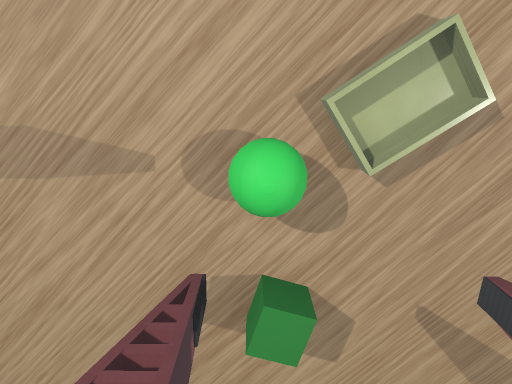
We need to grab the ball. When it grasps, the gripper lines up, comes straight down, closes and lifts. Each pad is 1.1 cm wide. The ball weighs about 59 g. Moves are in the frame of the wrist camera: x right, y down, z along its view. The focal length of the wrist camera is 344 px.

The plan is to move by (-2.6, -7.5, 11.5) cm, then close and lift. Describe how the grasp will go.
A finger catches its edge, and pushes it aside.

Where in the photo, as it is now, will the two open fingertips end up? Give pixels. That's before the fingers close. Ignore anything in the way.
(192, 132) and (335, 134)
